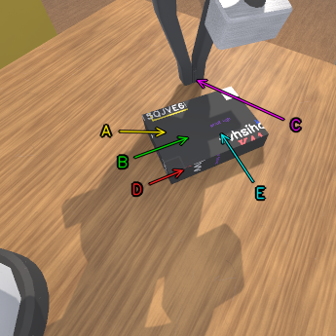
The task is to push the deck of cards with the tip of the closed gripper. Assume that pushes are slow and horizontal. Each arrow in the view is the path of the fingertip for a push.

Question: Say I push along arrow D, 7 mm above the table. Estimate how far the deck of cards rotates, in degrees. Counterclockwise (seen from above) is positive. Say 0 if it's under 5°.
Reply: 12
